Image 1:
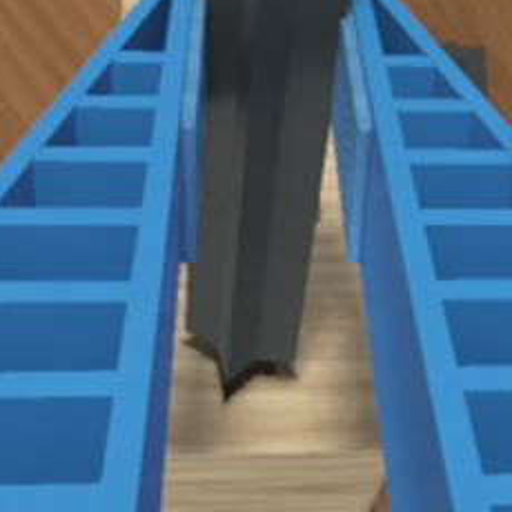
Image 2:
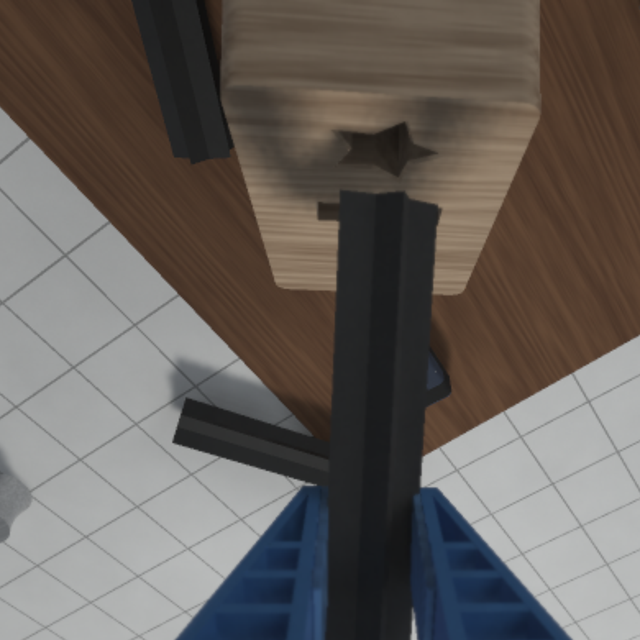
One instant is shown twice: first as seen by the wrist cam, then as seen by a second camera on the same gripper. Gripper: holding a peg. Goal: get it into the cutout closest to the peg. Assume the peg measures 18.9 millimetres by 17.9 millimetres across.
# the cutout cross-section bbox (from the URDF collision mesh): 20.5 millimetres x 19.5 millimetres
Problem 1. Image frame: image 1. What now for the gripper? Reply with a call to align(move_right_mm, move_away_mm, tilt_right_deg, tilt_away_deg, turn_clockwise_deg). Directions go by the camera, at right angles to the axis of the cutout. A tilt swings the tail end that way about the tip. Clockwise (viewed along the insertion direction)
align(0.1, 1.7, -1, -14, 0)
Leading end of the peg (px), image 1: [245, 331]
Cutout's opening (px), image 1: [245, 340]
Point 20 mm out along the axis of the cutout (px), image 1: [247, 299]
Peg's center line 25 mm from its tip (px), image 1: [254, 236]
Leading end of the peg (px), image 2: [384, 200]
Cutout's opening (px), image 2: [383, 152]
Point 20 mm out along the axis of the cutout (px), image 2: [382, 257]
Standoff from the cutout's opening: 9.9 mm
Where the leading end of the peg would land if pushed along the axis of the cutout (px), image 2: [385, 148]
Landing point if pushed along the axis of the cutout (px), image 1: [244, 350]
